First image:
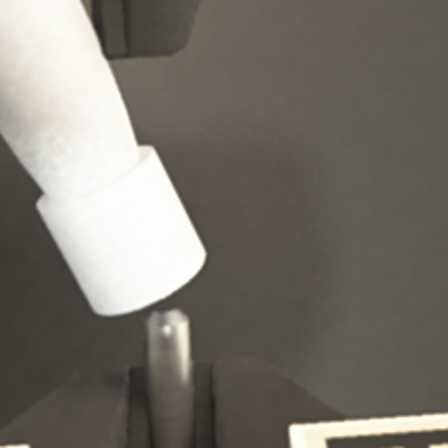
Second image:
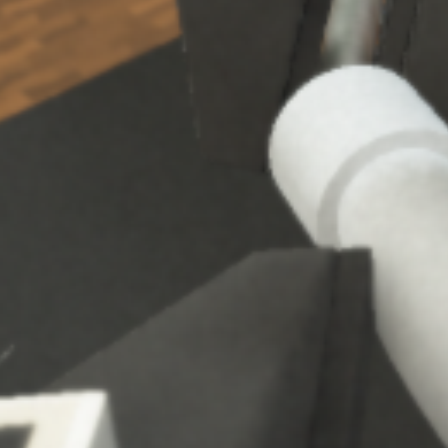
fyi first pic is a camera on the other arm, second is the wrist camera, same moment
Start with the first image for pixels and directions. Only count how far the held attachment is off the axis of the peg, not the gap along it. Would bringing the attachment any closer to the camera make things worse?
Yes
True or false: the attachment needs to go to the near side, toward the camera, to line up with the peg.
False
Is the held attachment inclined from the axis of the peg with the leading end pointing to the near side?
No
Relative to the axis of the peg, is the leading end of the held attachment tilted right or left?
Right
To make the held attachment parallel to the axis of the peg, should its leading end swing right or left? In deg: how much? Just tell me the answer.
22° left
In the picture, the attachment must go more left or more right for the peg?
More right
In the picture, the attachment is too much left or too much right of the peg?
Too much left
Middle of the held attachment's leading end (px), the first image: (150, 281)
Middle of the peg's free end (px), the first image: (164, 309)
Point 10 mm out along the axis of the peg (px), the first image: (158, 216)
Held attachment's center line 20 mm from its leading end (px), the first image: (58, 106)
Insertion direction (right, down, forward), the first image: [0.05, 0.99, 0.16]
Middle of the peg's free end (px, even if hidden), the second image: (327, 153)
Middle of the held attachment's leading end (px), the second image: (348, 139)
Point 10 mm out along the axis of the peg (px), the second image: (314, 219)
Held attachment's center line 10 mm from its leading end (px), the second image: (391, 195)
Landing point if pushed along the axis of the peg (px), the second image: (352, 114)
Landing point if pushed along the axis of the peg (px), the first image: (152, 319)
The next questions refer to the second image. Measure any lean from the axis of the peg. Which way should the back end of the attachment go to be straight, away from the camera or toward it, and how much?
Away from the camera, 7 degrees.
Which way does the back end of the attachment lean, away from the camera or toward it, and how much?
Toward the camera, 7 degrees.
